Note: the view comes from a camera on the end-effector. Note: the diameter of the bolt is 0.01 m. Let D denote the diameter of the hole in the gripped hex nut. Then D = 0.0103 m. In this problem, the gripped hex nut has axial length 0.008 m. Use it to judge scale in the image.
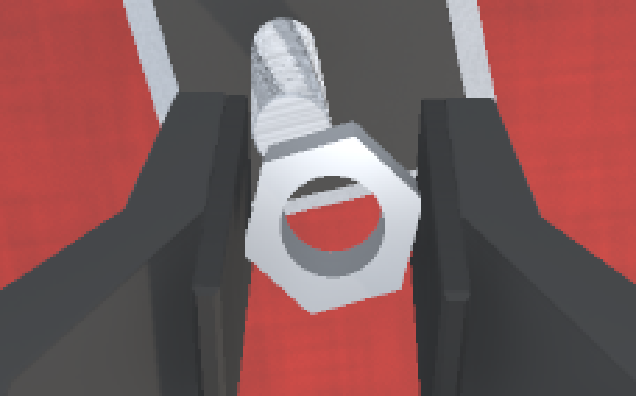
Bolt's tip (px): (291, 131)
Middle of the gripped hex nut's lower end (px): (332, 204)
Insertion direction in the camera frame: [-0.06, -0.34, 0.94]
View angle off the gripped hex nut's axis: 15 deg
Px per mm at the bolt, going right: 8.2
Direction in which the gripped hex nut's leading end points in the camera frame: [0.01, -0.19, 0.98]
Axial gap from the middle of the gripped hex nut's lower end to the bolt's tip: 20.2 mm
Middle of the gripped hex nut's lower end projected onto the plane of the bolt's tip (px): (321, 138)

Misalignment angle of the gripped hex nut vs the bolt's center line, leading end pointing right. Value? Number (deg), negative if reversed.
+3

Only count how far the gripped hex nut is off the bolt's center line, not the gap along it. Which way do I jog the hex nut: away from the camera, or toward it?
toward

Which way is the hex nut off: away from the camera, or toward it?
away

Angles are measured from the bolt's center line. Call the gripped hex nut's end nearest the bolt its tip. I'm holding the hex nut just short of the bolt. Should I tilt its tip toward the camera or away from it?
Toward the camera.

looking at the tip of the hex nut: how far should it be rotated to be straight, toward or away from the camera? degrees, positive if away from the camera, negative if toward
-9°

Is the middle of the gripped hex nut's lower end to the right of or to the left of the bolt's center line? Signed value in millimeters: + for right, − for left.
+3.5

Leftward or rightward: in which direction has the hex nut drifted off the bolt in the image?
Rightward
